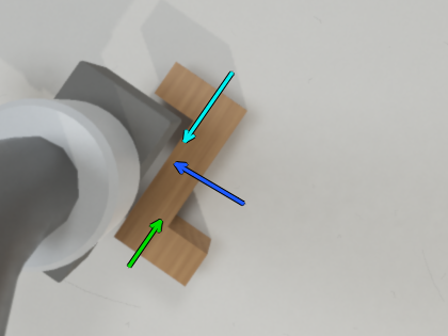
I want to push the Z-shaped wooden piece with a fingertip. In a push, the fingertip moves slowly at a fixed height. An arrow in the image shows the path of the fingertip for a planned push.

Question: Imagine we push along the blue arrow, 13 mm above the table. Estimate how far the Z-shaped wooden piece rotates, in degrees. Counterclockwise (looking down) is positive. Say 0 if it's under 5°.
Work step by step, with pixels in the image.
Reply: The push goes from (242, 203) to (176, 164).
In the image, it goes mostly left.
The center of mass is at (184, 170).
The push's line passes through the center of mass.
Pushing left, through the center of mass, slides it with almost no turn.
Answer: 0
